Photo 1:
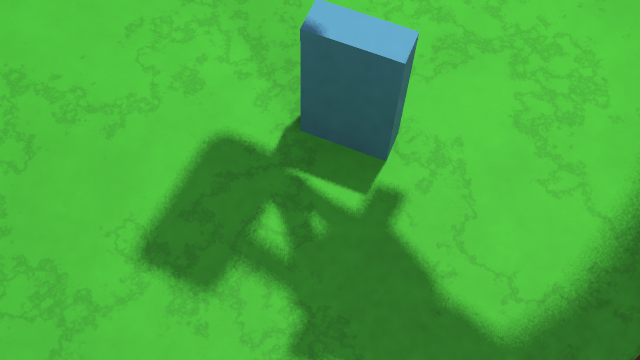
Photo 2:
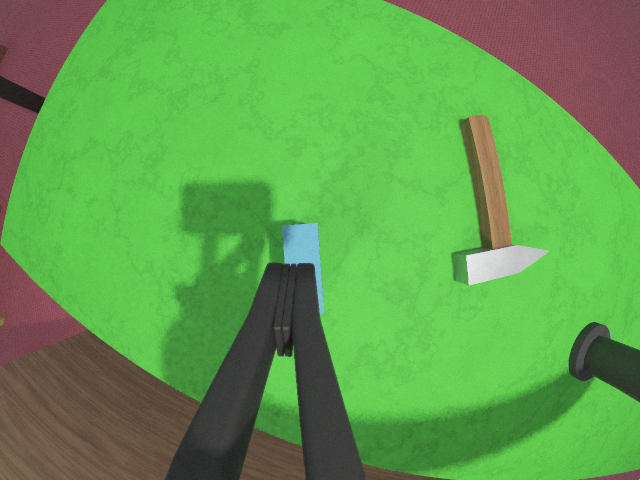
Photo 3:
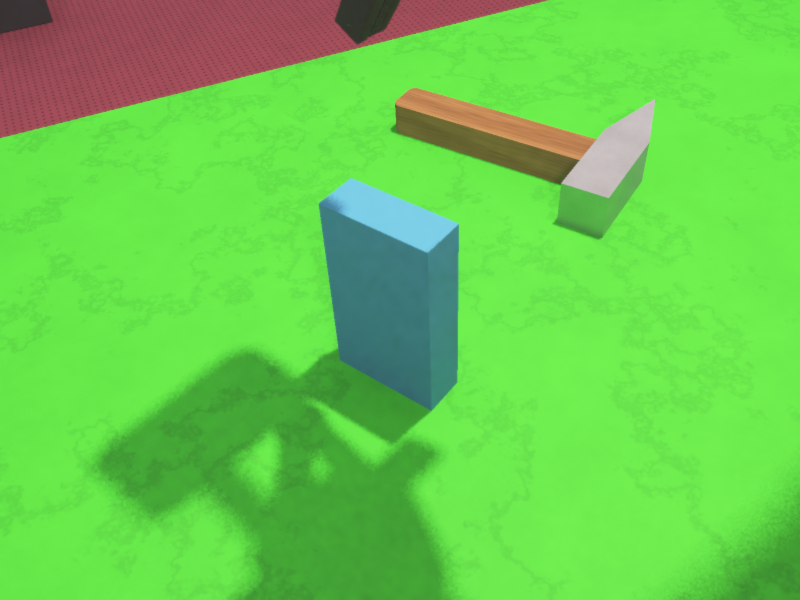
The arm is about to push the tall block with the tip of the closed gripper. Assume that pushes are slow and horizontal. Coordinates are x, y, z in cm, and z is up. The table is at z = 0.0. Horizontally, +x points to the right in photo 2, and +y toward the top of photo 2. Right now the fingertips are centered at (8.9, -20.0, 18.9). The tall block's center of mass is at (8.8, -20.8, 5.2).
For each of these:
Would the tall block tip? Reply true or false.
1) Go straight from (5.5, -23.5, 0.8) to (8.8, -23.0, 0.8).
false
